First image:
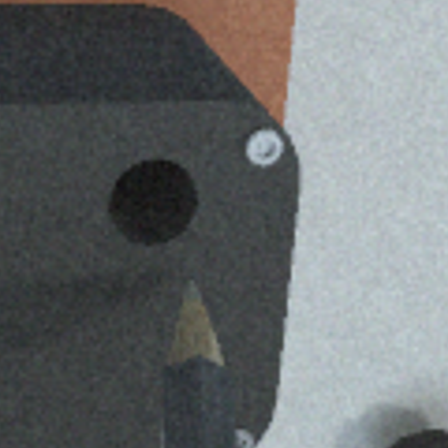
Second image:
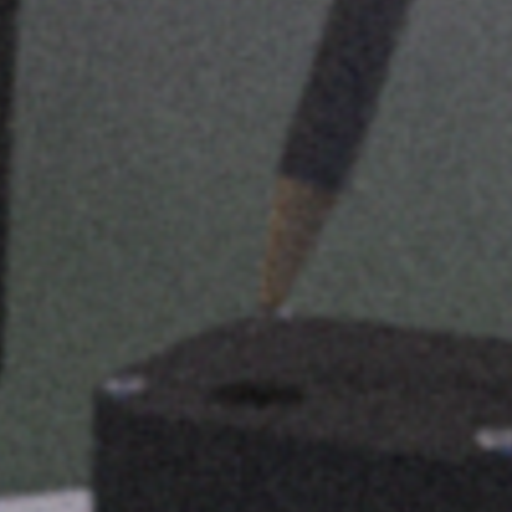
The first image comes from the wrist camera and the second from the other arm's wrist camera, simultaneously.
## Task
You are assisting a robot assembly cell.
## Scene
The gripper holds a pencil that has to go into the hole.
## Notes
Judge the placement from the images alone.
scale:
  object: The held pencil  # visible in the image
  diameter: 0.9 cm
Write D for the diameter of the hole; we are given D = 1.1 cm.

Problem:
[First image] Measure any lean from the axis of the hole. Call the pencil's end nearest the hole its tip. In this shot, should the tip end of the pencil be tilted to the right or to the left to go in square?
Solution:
It should be tilted to the left.

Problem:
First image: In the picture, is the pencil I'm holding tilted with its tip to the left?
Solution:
No

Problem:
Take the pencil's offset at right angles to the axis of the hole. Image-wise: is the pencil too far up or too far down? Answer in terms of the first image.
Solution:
Too far down

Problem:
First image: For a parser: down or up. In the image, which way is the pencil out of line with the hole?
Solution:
down

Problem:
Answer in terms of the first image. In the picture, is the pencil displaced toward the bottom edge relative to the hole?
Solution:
Yes

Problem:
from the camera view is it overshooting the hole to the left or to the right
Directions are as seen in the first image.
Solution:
to the right

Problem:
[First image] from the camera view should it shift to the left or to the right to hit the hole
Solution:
to the left

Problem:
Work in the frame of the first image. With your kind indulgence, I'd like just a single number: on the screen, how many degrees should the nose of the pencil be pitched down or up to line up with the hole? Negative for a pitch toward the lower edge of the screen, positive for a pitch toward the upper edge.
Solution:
-10°

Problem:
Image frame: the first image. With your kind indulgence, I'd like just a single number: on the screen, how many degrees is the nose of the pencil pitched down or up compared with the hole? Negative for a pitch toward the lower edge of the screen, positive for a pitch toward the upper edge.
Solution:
+10°
